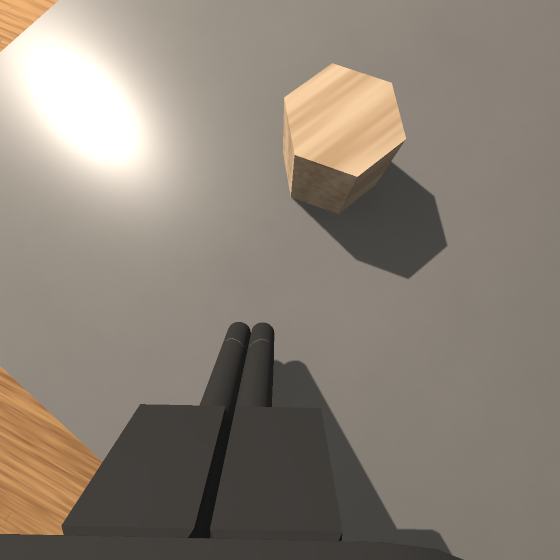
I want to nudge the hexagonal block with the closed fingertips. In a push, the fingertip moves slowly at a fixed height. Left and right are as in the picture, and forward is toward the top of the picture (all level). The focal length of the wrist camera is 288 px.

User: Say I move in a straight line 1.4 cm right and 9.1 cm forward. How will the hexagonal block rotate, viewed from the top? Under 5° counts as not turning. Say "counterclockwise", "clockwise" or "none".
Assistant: clockwise
